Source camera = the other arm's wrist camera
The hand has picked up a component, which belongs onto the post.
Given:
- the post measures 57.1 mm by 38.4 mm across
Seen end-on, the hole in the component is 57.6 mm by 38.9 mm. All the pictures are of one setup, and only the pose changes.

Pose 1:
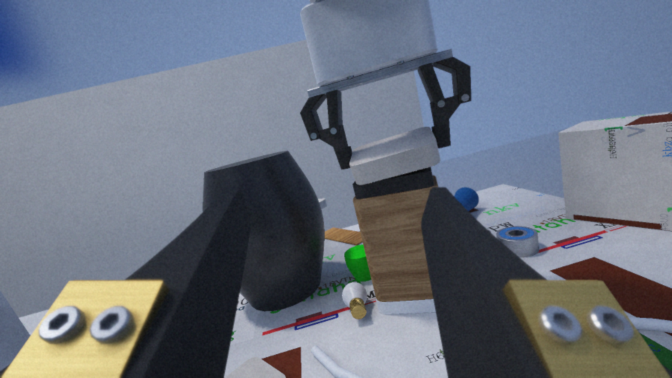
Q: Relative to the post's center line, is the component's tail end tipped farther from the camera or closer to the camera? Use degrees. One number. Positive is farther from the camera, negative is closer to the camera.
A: -12

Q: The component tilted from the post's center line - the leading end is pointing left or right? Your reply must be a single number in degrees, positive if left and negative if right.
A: -5

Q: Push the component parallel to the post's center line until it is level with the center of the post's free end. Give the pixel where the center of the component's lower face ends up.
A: (398,173)

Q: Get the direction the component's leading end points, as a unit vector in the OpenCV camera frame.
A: [0.34, 0.86, 0.38]

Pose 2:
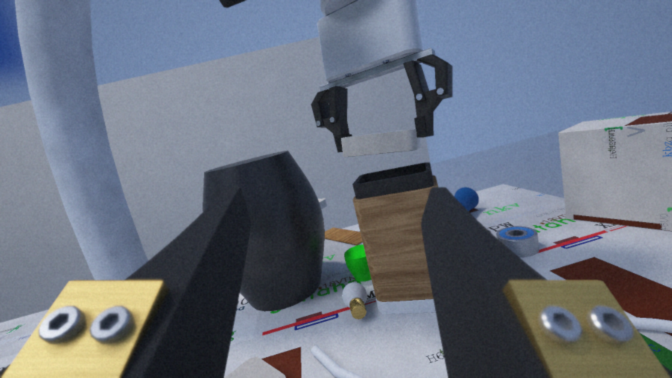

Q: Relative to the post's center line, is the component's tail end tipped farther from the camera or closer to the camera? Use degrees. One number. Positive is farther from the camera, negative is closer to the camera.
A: 3

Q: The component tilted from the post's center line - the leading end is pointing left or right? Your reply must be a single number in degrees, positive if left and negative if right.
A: 6

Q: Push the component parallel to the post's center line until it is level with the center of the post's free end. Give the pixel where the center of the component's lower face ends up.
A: (386,168)

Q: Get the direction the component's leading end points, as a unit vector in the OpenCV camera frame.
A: [0.12, 0.98, 0.17]

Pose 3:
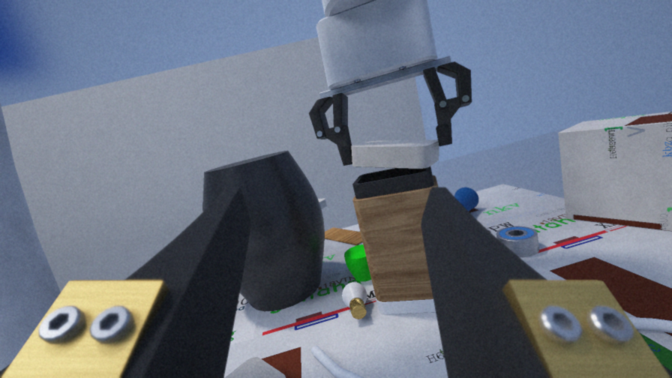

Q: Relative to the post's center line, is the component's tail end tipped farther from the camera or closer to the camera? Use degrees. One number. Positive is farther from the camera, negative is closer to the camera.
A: -1

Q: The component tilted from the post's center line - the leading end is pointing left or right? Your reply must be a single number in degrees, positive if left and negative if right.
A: 10

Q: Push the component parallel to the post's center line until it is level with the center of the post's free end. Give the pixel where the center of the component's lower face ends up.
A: (396,169)

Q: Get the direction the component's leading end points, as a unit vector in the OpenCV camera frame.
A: [0.07, 0.97, 0.24]

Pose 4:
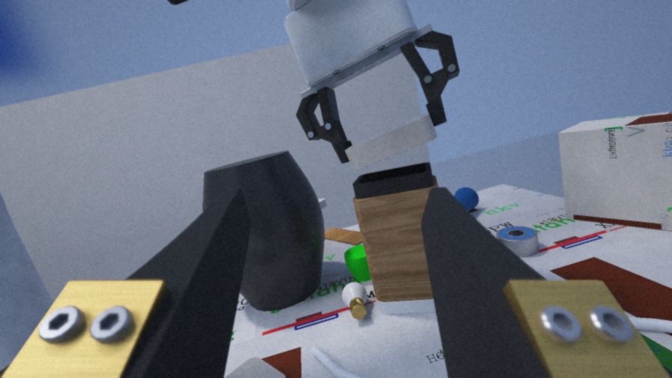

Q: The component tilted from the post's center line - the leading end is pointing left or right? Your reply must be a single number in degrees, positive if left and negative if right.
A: -11

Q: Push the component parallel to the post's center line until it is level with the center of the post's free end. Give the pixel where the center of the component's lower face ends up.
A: (399,174)

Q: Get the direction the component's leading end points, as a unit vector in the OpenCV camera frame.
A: [0.41, 0.90, 0.16]
